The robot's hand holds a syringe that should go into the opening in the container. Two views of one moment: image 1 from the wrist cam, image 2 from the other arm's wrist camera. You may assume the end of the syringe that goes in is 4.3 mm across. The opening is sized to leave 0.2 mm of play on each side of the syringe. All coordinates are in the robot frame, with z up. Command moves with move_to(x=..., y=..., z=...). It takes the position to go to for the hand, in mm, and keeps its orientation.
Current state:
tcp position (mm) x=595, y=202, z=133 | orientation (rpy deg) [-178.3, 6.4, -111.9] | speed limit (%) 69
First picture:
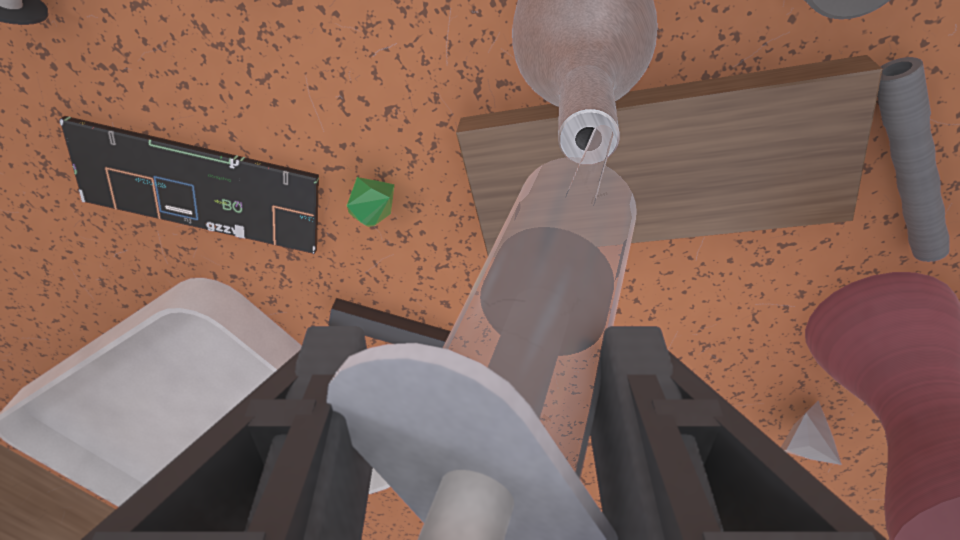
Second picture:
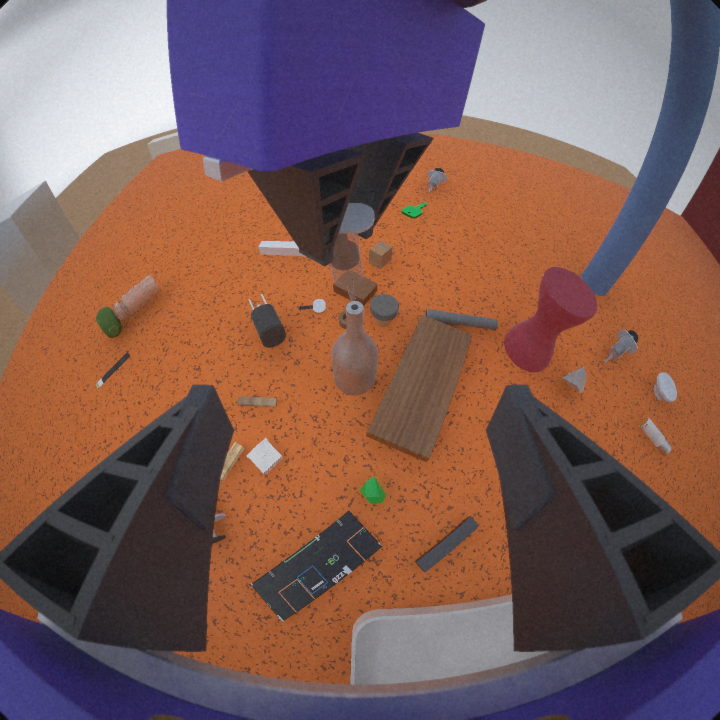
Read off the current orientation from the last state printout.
[-178.3, 6.4, -111.9]

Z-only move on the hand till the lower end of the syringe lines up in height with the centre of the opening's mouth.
move_to(x=595, y=202, z=129)

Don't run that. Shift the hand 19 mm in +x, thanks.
move_to(x=614, y=202, z=133)
